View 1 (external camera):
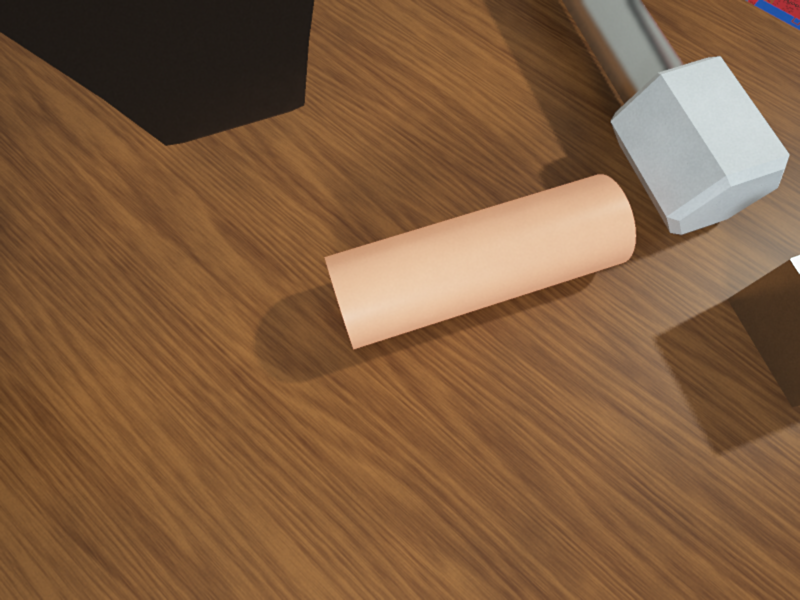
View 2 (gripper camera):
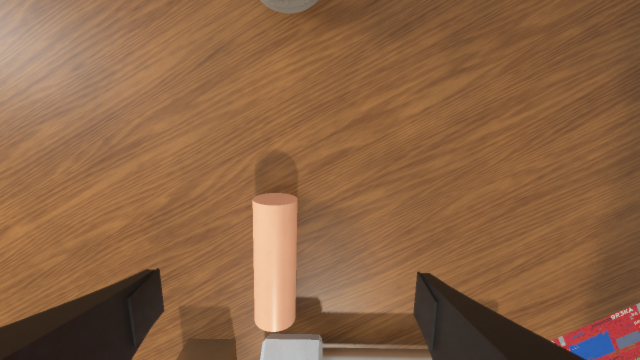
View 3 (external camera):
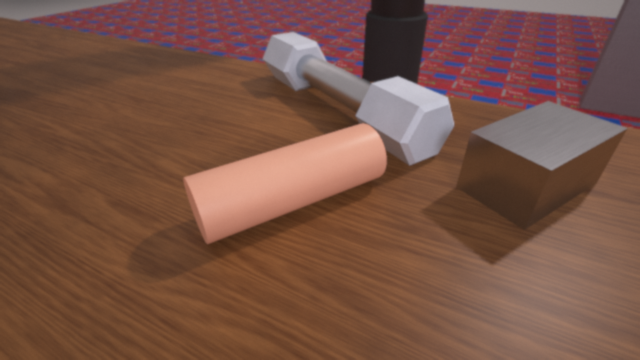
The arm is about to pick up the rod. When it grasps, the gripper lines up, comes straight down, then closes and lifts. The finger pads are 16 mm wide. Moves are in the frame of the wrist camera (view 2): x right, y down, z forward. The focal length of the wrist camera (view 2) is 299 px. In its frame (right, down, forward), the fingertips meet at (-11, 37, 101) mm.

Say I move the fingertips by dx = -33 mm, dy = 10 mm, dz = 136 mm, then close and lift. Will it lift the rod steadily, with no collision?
Yes

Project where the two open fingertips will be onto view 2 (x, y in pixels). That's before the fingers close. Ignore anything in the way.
(211, 239) and (318, 241)

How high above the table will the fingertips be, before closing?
11 mm

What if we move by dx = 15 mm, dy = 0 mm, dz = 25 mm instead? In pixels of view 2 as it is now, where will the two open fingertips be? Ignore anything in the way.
(229, 267) and (430, 270)
